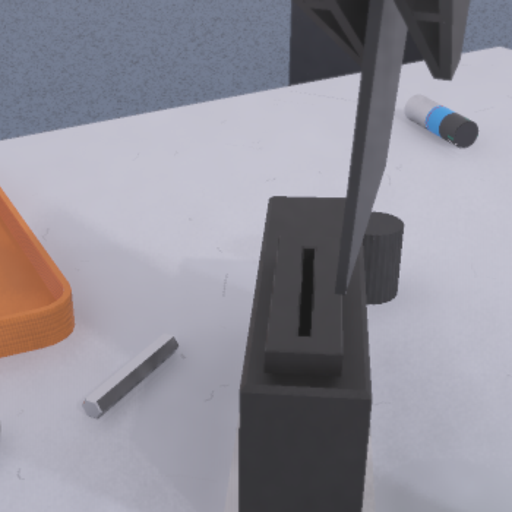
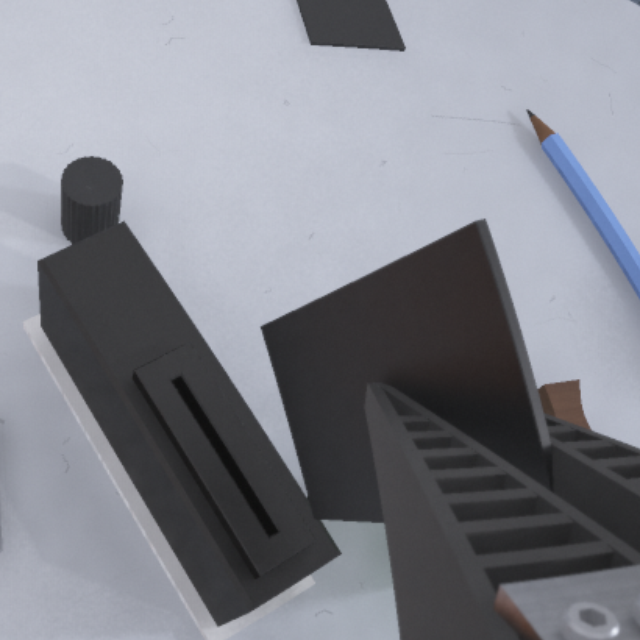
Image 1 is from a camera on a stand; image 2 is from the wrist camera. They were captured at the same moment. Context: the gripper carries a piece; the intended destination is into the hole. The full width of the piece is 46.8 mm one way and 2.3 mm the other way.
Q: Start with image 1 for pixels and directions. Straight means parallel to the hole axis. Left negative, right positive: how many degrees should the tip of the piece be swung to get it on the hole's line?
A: 2°
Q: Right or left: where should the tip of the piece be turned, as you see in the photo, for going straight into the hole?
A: right
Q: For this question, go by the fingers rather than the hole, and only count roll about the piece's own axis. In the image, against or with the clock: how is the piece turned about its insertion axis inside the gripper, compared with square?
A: against the clock
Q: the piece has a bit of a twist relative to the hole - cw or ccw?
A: cw
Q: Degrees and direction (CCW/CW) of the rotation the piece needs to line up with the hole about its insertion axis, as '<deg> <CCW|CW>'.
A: 12 CCW
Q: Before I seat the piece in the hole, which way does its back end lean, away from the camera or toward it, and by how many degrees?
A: Toward the camera, by 18 degrees.
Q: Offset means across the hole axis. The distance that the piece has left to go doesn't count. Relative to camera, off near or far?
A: Near
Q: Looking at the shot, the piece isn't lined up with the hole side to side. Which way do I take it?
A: Left
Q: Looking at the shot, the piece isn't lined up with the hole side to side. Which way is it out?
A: Right
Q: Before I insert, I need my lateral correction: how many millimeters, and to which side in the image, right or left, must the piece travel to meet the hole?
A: 12.0 mm, left
